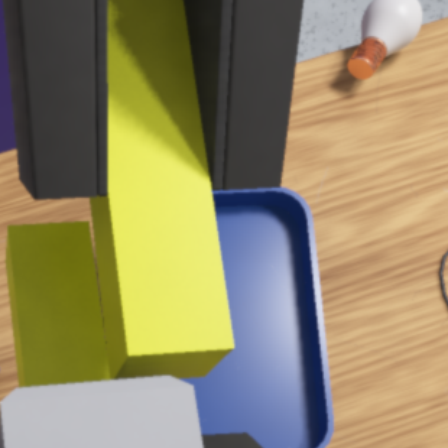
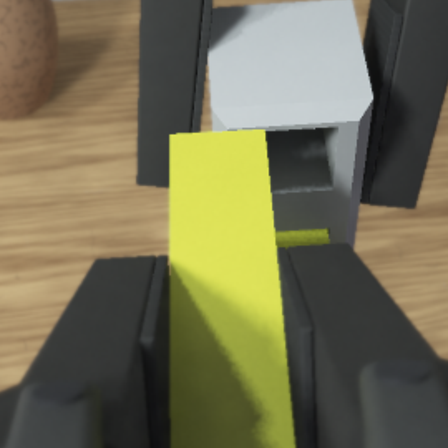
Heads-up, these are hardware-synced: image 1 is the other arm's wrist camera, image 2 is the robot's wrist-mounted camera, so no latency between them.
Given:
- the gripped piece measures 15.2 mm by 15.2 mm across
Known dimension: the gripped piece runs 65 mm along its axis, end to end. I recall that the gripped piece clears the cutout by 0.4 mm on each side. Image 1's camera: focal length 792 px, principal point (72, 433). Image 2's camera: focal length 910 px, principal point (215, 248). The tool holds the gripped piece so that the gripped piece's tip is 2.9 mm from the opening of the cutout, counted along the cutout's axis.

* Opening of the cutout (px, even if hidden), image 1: (88, 399)
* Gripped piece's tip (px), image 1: (169, 367)
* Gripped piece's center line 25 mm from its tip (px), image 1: (148, 211)
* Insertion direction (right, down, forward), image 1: [0.12, 0.97, -0.22]
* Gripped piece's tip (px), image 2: (219, 164)
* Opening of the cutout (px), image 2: (289, 162)
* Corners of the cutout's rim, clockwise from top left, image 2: (242, 132), (338, 126), (332, 189), (244, 195)
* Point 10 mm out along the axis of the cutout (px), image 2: (295, 206)
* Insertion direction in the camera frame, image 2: [-0.05, -0.79, 0.61]
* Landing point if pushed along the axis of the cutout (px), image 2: (218, 152)
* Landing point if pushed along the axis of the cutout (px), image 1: (172, 385)
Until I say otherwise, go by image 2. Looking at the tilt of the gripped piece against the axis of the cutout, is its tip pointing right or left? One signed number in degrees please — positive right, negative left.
1
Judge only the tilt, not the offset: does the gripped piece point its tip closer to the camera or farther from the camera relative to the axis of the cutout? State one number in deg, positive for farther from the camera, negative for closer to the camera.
2
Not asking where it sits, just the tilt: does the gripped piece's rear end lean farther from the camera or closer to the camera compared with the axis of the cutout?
Closer
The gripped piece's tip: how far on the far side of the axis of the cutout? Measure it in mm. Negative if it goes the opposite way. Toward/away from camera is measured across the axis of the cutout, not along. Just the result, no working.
-4.3
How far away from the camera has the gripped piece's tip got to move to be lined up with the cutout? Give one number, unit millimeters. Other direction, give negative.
4.3
